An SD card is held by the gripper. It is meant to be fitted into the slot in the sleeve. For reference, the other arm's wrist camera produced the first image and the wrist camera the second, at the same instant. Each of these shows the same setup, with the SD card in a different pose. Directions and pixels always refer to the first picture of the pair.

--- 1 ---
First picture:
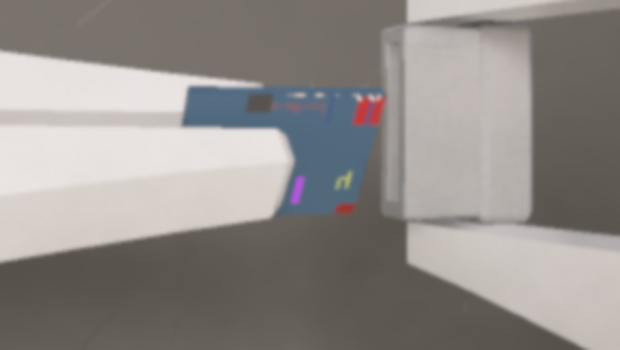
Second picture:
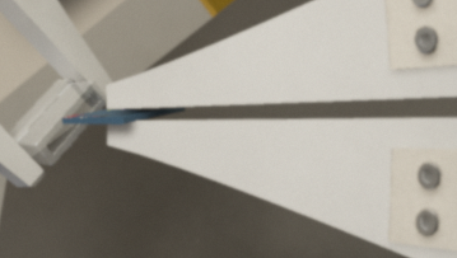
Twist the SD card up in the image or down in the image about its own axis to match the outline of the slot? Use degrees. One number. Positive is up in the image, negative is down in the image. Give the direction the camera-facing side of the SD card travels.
34

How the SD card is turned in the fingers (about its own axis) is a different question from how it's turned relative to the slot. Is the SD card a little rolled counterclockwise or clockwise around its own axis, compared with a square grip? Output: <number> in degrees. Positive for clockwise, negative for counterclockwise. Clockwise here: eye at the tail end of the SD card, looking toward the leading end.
-8

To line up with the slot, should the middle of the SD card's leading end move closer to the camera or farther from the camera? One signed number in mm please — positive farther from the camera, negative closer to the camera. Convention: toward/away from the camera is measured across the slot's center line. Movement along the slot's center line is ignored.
-2

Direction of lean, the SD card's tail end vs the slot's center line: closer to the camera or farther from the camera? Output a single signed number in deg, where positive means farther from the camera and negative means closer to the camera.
0

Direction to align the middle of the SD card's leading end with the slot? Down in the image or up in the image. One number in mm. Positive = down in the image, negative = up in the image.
-5

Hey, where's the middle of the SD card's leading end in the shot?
[367, 152]

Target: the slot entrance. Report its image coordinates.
[393, 122]

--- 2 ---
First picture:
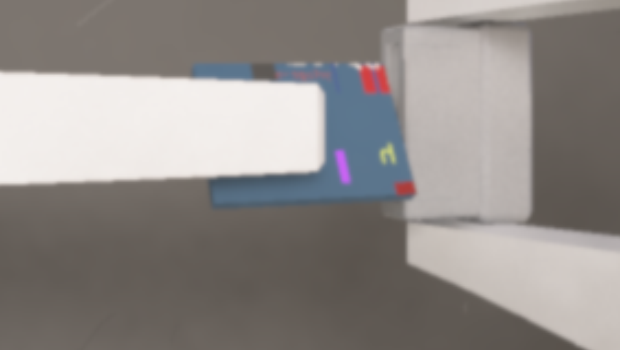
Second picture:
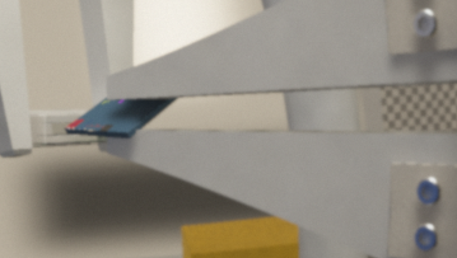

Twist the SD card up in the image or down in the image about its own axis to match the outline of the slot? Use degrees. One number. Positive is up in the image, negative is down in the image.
-31

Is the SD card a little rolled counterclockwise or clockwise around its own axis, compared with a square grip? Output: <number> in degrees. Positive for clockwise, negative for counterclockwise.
-31

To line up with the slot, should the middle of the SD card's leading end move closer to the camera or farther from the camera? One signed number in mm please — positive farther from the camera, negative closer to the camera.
5

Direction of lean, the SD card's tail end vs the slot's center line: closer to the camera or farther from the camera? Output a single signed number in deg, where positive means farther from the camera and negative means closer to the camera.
2

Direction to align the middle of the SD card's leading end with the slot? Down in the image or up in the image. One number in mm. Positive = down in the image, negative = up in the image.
-1

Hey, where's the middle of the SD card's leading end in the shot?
[398, 129]

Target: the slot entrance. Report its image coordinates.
[393, 122]

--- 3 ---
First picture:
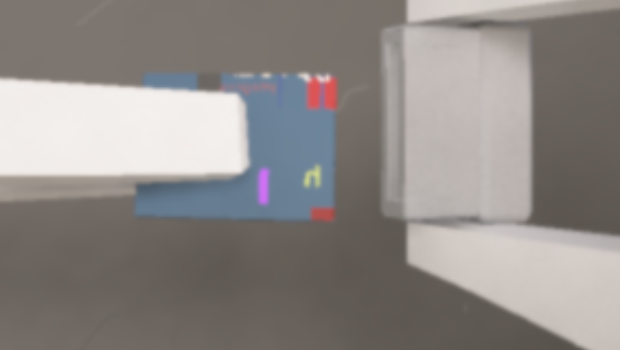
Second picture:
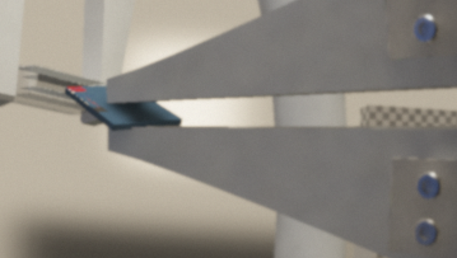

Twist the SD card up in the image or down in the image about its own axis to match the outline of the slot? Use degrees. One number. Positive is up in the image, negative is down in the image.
-14

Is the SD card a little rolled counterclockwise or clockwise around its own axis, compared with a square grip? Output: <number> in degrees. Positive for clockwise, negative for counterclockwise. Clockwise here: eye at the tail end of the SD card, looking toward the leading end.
-2

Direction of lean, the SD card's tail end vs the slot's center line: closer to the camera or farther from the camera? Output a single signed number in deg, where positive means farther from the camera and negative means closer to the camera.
22

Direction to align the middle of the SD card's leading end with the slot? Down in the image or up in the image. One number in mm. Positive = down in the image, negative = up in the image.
-4

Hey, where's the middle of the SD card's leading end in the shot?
[335, 148]

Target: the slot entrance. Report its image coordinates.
[393, 122]

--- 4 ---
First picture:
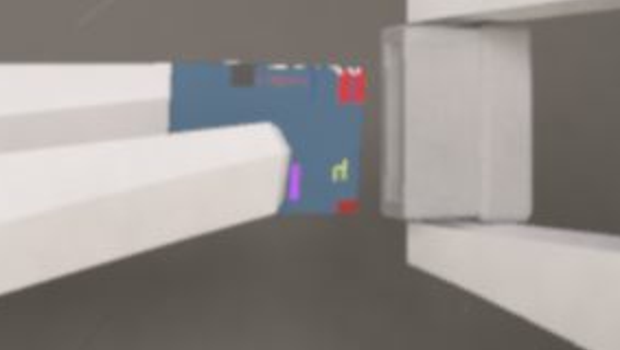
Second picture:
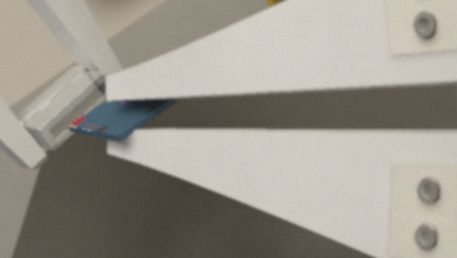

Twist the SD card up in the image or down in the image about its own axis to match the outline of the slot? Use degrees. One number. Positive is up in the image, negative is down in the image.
9

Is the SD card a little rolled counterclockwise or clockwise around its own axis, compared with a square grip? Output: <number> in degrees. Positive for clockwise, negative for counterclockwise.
-30

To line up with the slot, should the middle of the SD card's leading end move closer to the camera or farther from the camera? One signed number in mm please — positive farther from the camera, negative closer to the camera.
-2

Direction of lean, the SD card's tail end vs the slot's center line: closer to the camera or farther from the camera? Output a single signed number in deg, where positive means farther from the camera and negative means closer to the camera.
0

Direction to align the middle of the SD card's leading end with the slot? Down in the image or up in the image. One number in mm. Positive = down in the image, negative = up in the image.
-3

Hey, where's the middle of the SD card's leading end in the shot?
[359, 139]

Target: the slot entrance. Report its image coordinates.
[393, 122]
